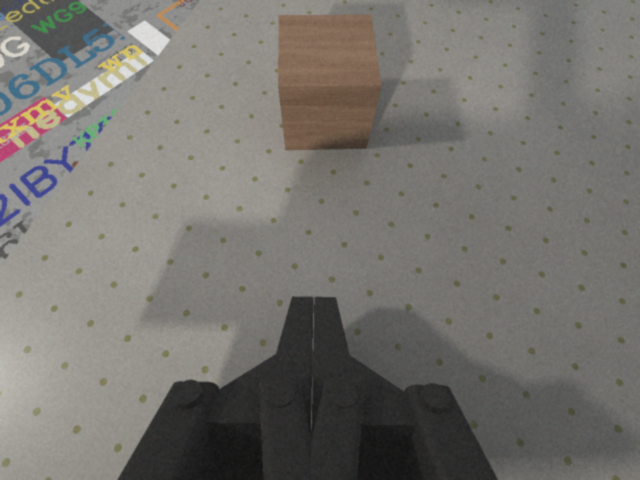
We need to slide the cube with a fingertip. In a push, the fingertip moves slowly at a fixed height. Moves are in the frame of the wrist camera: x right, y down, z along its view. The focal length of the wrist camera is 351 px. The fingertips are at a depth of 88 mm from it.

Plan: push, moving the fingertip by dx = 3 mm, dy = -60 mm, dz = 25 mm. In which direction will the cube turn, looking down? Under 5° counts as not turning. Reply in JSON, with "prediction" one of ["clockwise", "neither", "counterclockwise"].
{"prediction": "neither"}

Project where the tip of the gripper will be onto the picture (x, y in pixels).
(323, 120)

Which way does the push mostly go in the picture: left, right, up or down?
up

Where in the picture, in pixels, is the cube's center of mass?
(325, 86)

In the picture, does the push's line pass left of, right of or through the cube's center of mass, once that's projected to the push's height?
Through it
